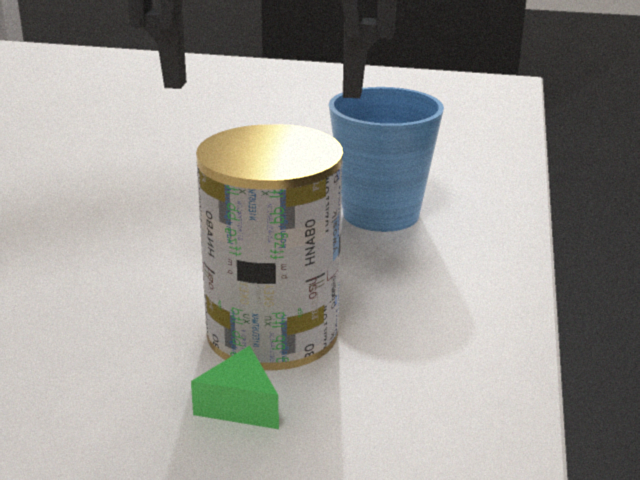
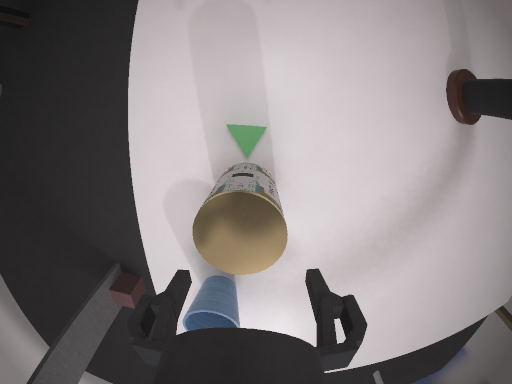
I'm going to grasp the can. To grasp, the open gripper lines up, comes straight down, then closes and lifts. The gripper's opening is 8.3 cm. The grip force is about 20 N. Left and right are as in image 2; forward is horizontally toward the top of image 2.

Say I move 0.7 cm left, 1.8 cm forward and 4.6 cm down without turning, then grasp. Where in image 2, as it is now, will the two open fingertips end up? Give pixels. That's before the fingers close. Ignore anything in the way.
(193, 225) and (289, 224)

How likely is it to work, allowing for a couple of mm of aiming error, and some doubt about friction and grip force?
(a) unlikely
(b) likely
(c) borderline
b

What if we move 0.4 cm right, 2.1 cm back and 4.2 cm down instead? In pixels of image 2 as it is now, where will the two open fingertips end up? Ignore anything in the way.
(210, 265) and (299, 263)

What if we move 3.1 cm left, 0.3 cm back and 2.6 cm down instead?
(165, 257) and (262, 259)

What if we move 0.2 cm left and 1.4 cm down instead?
(192, 265) and (300, 264)

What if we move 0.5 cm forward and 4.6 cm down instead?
(203, 238) and (296, 237)
